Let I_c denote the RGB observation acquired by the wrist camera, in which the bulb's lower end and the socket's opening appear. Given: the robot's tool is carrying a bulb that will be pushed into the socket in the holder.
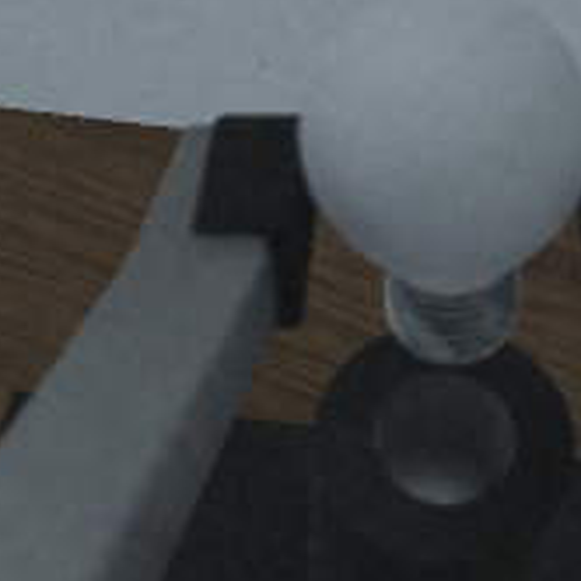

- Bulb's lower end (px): [452, 308]
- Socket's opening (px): [445, 436]
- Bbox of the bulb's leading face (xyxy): [388, 254, 517, 366]
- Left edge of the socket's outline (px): [374, 425]
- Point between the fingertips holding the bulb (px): [447, 165]
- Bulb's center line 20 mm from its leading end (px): [449, 197]
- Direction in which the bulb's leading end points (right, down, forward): [0.02, 0.65, 0.76]
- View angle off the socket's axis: 28 deg
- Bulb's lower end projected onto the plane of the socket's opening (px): [440, 388]
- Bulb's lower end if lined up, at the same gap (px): [457, 358]

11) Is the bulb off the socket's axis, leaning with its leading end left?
No

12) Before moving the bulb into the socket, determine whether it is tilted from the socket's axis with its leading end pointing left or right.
Right

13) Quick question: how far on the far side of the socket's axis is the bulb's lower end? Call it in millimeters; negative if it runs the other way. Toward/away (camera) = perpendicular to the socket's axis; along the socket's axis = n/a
5.7

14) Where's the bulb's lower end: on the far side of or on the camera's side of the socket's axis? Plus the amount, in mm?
5.7 mm to the far side

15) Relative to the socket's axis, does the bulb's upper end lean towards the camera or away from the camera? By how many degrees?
1 deg towards
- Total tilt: 5 deg
